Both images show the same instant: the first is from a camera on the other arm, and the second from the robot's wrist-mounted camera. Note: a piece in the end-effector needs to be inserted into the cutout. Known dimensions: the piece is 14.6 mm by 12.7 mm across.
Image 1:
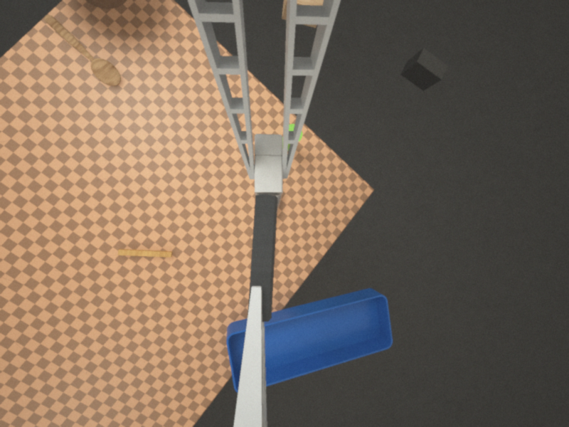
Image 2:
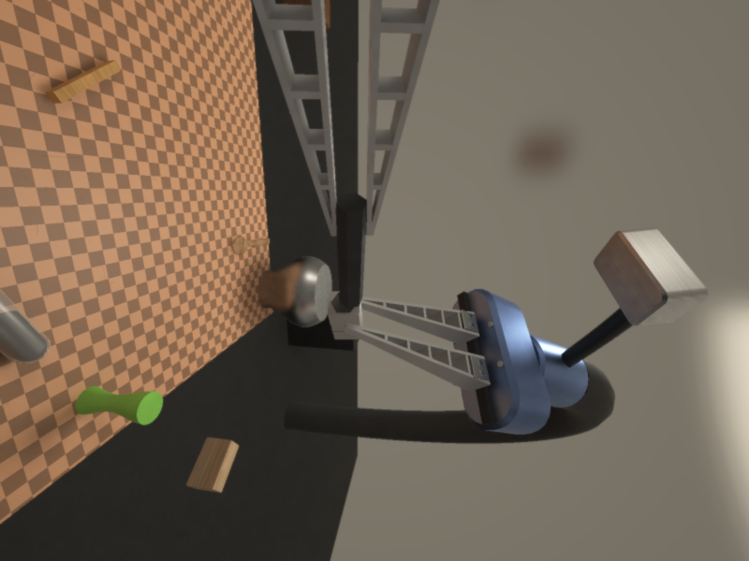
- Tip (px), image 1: x=266, y=196
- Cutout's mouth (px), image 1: x=268, y=193
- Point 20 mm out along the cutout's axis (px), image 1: x=268, y=224
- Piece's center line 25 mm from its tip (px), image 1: x=264, y=236
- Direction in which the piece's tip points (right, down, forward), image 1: [0.05, -0.99, 0.12]
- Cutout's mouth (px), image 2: x=344, y=302
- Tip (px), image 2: x=351, y=299
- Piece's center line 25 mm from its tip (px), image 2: x=351, y=273
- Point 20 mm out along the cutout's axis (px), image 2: x=340, y=284
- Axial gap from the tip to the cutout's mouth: 2.2 mm
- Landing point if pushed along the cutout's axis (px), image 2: x=351, y=300
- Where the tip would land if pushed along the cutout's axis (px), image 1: x=266, y=193

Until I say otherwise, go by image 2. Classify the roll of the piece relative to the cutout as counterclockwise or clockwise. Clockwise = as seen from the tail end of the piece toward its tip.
Counterclockwise

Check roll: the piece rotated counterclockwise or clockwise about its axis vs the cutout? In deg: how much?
16 degrees counterclockwise

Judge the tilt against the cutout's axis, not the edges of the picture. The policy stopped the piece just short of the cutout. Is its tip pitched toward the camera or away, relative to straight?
Its tip is pitched toward the camera.

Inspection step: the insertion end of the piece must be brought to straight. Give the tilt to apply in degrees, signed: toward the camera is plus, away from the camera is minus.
-3°

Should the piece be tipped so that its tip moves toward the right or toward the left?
Its tip should move toward the right.

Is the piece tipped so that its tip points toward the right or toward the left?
Its tip points toward the left.

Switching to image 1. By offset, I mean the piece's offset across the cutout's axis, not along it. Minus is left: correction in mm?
1.0 mm

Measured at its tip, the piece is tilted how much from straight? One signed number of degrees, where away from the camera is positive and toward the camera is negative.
+5°
